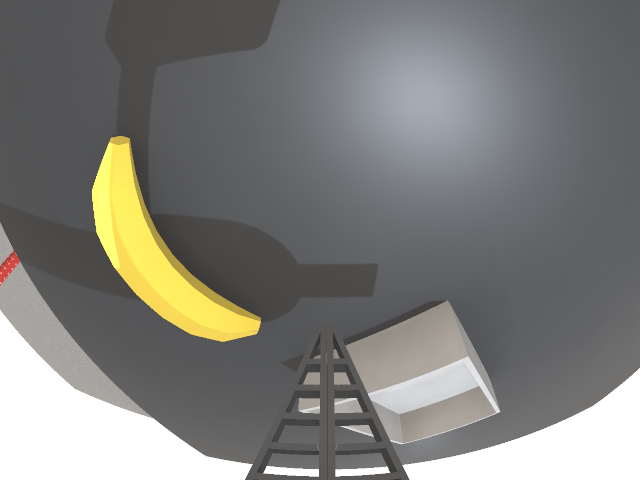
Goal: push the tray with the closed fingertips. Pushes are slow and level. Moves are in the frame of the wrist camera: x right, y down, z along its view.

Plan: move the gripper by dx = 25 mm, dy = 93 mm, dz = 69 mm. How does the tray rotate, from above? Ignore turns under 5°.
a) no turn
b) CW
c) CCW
c

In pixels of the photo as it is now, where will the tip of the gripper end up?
(355, 409)

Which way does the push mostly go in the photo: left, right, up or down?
down

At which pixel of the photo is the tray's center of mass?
(418, 389)

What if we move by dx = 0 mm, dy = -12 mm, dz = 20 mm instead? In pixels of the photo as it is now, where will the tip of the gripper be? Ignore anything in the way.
(325, 296)

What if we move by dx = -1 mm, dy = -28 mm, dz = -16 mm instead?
(326, 275)

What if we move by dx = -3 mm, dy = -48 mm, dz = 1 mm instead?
(320, 227)

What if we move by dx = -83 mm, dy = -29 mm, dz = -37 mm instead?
(117, 272)

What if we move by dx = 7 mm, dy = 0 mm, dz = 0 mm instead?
(342, 329)

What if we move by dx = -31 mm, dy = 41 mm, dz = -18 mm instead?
(259, 421)
